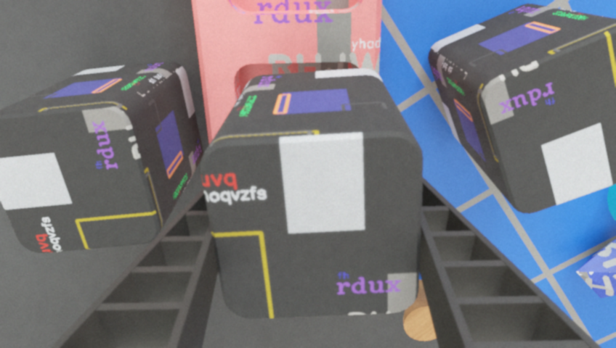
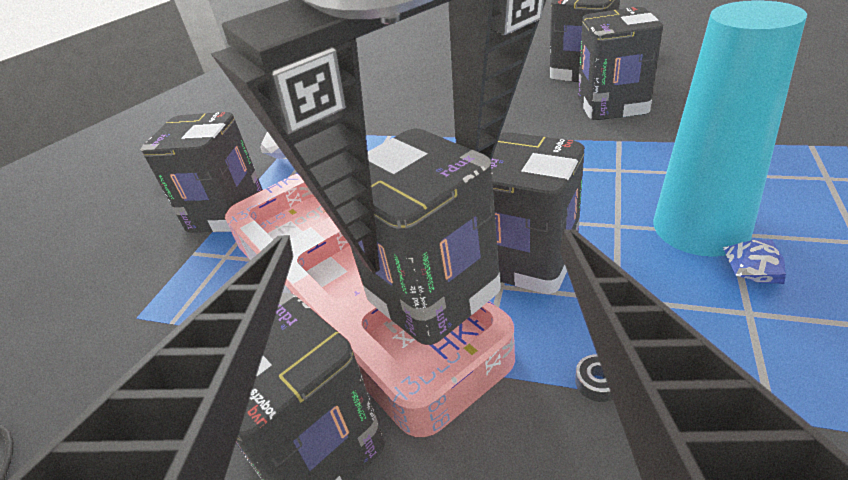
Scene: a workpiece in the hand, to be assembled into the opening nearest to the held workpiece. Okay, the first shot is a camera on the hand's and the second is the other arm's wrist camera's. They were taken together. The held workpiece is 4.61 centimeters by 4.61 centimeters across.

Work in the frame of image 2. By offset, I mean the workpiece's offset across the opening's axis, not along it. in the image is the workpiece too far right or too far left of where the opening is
too far right
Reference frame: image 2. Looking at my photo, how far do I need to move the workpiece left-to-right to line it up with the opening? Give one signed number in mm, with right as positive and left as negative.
-5.1 mm
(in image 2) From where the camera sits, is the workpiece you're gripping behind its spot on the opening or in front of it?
Behind
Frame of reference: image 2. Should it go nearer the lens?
Yes
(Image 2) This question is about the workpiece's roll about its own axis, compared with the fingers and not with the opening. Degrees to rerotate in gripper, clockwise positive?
+2°
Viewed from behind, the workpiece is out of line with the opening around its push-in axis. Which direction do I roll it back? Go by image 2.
Clockwise
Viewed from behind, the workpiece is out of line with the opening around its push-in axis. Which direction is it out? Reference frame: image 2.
Counterclockwise
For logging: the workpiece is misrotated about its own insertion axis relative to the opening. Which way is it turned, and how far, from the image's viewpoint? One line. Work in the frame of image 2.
counterclockwise 2 degrees
